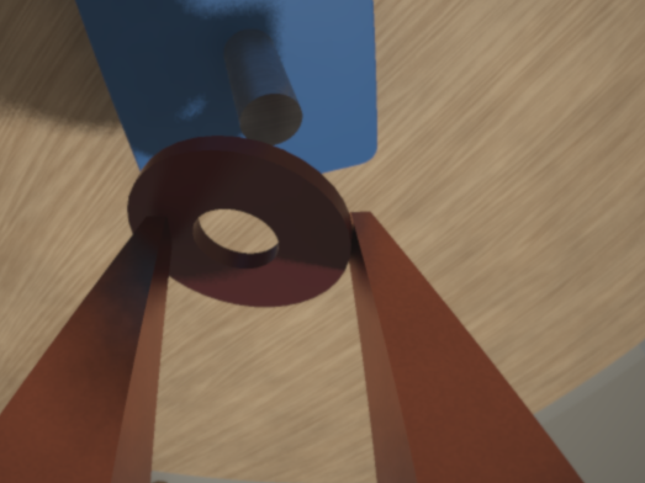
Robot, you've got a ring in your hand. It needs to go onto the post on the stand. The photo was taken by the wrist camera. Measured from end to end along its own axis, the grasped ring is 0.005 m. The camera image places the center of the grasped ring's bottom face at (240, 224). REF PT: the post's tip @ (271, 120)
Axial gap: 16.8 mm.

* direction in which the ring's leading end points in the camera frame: [0.21, -0.63, 0.75]
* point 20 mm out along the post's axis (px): (289, 176)
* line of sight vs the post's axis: 37 degrees
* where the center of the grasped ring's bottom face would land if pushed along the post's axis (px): (231, 176)
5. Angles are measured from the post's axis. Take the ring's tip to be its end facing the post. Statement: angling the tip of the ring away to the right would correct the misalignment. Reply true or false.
false
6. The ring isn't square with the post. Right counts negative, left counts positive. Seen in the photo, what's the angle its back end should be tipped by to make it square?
-20°
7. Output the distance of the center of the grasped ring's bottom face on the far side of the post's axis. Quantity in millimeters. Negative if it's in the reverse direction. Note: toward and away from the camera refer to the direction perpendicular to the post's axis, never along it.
14.2
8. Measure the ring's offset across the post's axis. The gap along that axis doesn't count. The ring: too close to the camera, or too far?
Too far
